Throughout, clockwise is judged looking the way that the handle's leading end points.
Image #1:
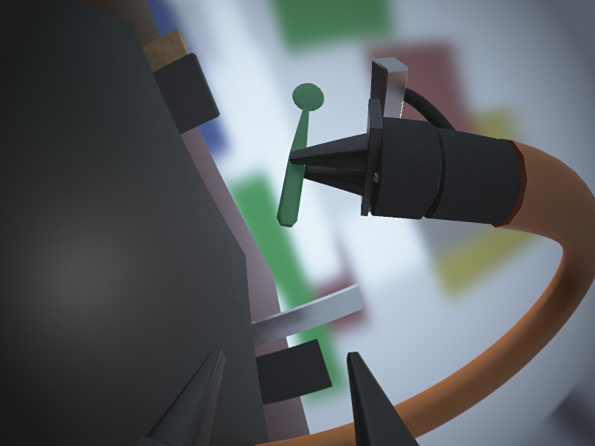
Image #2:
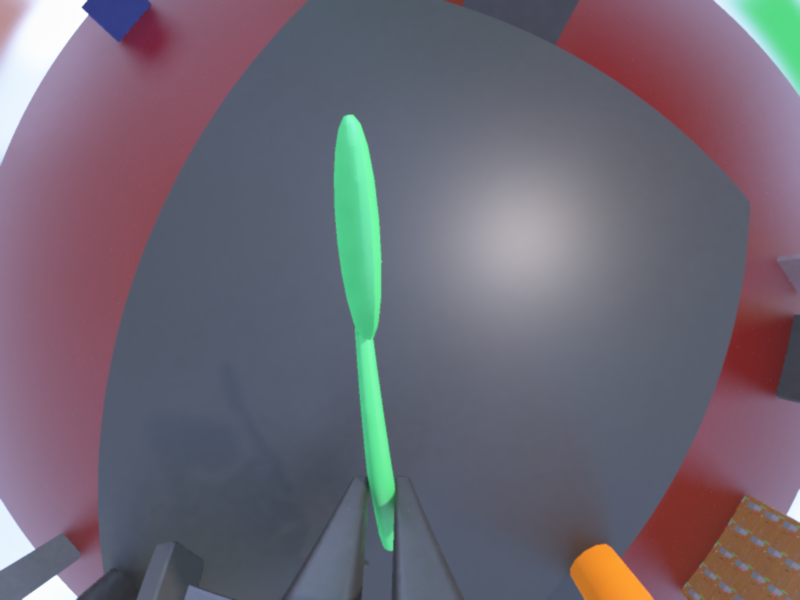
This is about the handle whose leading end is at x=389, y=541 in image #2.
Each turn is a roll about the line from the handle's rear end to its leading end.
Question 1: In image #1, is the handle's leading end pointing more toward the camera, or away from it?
toward
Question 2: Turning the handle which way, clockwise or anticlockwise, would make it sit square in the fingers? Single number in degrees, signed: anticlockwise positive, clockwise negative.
-19
